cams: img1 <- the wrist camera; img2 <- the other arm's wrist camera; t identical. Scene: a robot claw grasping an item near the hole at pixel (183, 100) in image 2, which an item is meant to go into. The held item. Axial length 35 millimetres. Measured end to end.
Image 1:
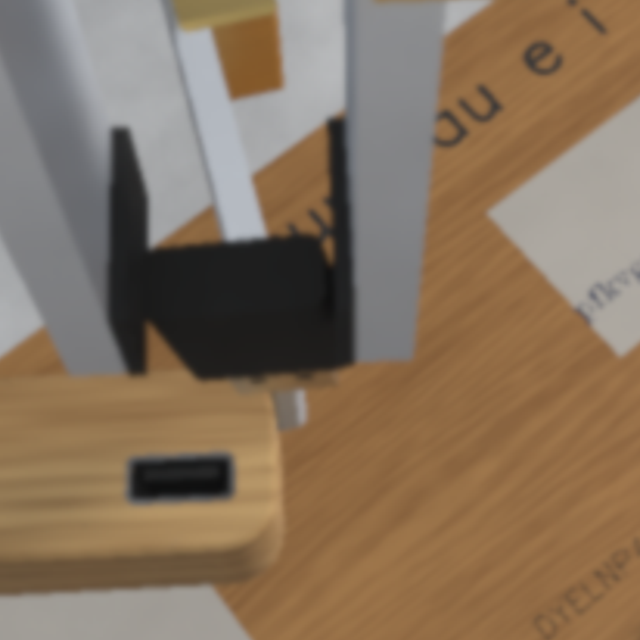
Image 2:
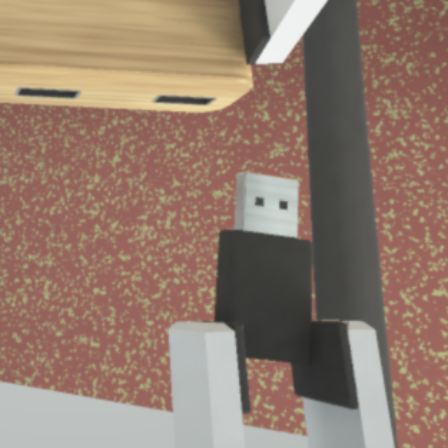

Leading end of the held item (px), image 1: (287, 373)
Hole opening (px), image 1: (180, 478)
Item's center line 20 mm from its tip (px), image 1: (258, 323)
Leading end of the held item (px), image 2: (267, 176)
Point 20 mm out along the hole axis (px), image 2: (190, 189)
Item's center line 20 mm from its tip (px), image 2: (264, 275)
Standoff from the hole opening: 0.0180 m
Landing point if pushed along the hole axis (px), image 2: (257, 94)
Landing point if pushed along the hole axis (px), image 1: (294, 423)

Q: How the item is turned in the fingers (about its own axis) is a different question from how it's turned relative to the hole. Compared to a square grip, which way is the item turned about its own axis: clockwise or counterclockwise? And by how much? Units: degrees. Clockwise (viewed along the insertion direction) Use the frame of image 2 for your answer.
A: 0°

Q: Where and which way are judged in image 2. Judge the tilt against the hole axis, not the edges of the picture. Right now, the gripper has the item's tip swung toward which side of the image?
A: Right

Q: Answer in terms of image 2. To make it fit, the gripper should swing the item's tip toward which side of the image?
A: Left

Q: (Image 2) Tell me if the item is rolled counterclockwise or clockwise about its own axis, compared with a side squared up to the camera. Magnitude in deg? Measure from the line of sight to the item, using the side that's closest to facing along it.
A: 26° clockwise

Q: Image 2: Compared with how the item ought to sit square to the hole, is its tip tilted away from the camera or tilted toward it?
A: Toward it

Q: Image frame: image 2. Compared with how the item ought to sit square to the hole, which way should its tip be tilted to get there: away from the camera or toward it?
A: Away from the camera

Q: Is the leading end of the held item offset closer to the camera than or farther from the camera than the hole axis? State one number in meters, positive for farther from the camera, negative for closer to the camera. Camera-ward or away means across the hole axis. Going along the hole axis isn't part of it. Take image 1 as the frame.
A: 0.0034

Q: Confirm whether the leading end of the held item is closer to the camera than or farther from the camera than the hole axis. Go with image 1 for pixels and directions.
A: Farther
